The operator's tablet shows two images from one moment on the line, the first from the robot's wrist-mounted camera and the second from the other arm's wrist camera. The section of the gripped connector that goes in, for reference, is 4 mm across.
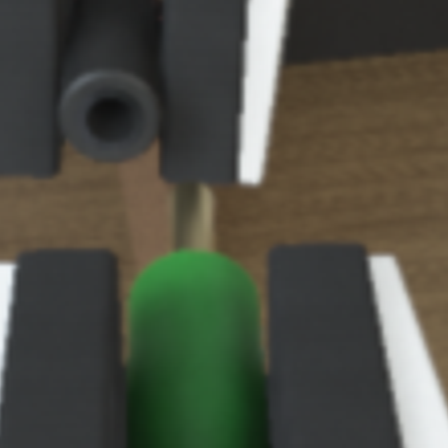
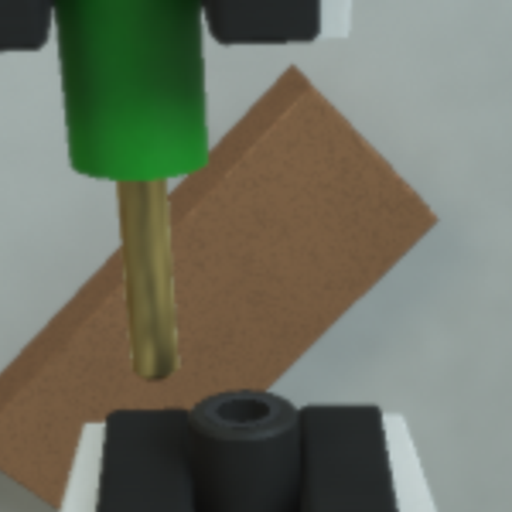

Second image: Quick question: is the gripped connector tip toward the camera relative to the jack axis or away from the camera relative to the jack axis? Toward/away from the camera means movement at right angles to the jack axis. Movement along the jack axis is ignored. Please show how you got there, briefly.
The second image: leading end at (155, 373), jack at (243, 411)
The first image: leading end at (190, 196), jack at (110, 119)
Let g be the gap along the axis, d the offset away from the second image's camera, and s the offset to the right in the second image
s ≈ -7.0 mm
In the second image it looks 3.4 mm out along the axis: 0.9 g + 0.43 d + 0.01 s = 3.4
In the first image it looks 6.3 mm out along the axis: 0.46 g + 0.89 d + 0.06 s = 6.3
Solving: g = 0.3 mm, d = 7.4 mm
Answer: Away
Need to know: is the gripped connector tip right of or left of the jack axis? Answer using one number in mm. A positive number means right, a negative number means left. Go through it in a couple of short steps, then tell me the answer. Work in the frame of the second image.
Leading end at (155, 373), jack at (243, 411)
Gap along the axis ≈ 0.3 mm
Pushed straight in, it lands at (156, 377)
Its miss has a component of 85.0 px left
Scale that way ≈ 12.13 px/mm
Offset = 85.0 / 12.13 = 7.0 mm
Answer: -7.0
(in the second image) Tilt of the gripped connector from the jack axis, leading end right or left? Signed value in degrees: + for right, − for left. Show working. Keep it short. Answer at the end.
Leading end at (155, 373)
20 mm back along its center line: (137, 134)
If it were straight, that would be at (137, 134)
The difference has a component of 0.0 px left
At about 13.05 px/mm, that's 0.0 / 13.05 = 0.0 mm
Its tail end leans asin(0.0 / 20) = 0° that way
Answer: 0
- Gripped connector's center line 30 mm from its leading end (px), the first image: (197, 392)
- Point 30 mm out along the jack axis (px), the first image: (102, 309)
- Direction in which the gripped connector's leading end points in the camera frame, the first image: [-0.08, -0.62, 0.78]
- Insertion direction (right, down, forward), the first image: [-0.08, -0.62, 0.78]
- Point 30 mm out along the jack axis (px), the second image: (227, 19)
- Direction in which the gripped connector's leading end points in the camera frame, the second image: [0.00, 0.85, 0.53]
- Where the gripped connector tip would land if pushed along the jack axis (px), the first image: (190, 195)
